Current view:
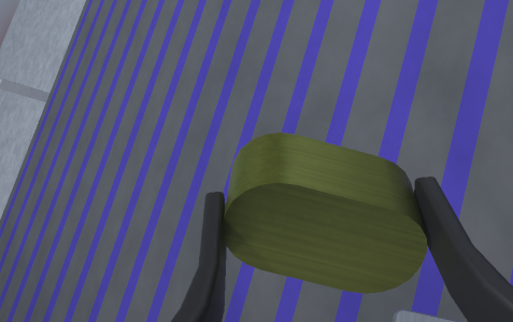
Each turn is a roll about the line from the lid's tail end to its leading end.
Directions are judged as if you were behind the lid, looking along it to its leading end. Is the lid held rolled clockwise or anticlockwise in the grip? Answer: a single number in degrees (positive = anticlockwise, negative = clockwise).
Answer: -19
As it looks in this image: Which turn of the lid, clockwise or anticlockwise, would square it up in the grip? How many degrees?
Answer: 19° anticlockwise
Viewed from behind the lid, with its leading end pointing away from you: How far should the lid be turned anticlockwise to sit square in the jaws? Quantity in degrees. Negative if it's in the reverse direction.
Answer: 19
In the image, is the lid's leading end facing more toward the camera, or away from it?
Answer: Away
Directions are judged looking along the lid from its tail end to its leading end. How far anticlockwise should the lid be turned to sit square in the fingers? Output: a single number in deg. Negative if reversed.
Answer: 19
